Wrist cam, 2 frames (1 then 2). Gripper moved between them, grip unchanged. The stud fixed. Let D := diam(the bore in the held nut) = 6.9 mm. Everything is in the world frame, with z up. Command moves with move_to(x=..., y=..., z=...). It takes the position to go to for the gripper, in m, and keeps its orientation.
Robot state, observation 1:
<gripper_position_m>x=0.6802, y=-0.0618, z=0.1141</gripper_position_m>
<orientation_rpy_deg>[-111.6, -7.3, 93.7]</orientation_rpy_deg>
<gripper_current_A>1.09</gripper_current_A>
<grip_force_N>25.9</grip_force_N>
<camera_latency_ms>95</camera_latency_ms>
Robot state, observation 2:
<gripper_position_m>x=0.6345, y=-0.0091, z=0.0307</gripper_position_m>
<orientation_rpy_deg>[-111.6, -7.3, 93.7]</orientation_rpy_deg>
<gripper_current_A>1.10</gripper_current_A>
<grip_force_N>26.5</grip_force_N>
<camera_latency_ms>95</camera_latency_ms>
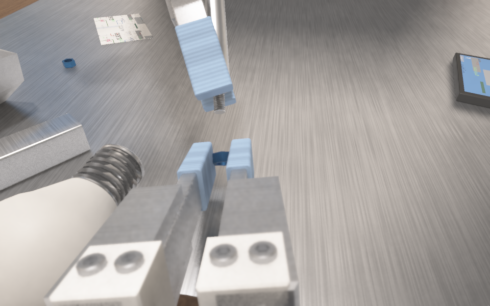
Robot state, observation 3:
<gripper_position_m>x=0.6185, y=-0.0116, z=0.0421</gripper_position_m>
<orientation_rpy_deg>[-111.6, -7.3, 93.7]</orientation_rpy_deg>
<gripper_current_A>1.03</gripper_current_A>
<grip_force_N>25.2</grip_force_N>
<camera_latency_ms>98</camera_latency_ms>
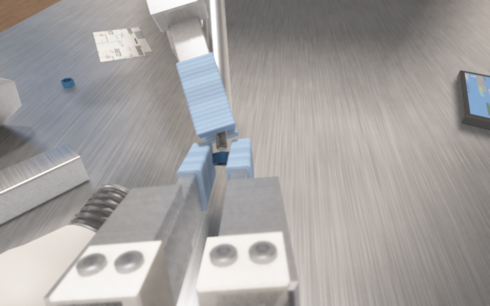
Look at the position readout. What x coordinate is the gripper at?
0.6185
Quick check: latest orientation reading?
[-111.6, -7.3, 93.7]
